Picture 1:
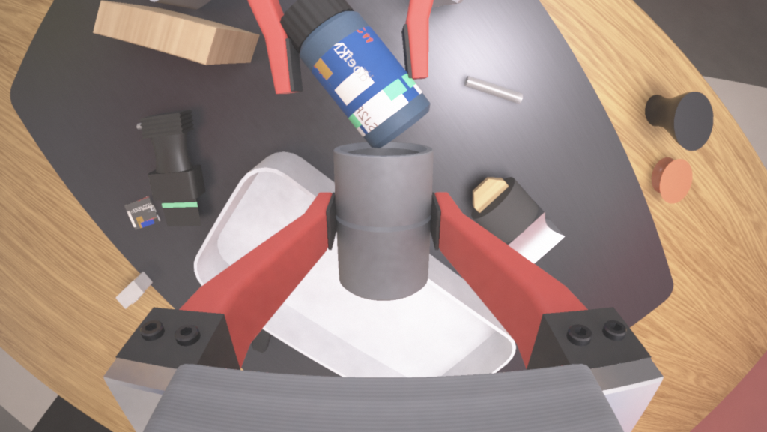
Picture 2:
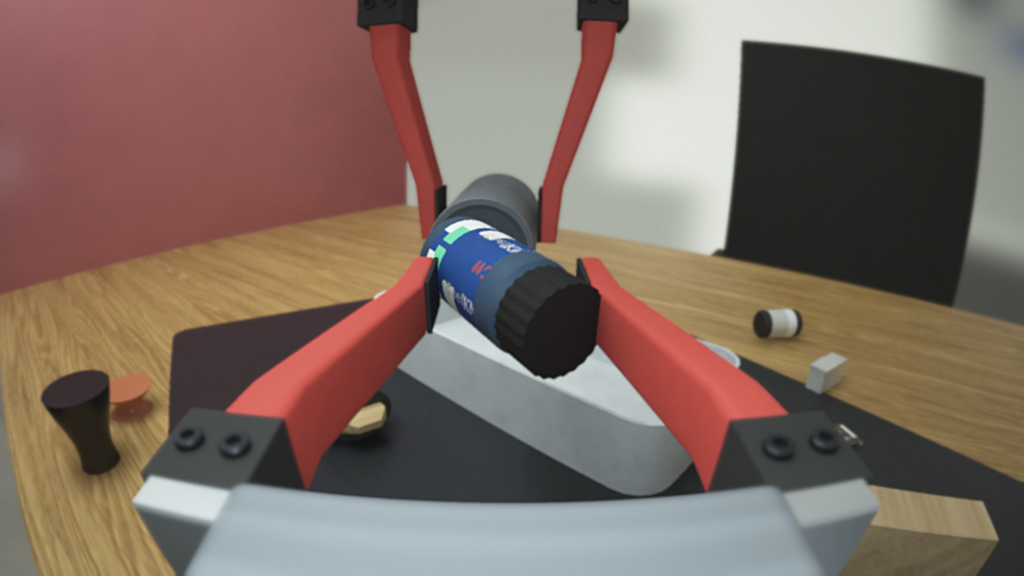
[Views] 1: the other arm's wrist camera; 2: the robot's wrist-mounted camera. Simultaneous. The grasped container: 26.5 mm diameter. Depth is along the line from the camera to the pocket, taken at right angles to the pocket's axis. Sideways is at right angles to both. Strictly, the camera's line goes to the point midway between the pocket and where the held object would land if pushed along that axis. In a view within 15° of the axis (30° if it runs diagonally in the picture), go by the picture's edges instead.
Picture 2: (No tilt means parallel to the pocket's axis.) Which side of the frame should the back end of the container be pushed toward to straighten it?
Left

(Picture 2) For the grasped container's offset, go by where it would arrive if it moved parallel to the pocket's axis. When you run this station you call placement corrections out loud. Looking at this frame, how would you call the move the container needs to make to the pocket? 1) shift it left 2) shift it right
2

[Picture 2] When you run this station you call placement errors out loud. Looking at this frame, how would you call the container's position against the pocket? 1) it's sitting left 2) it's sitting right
1
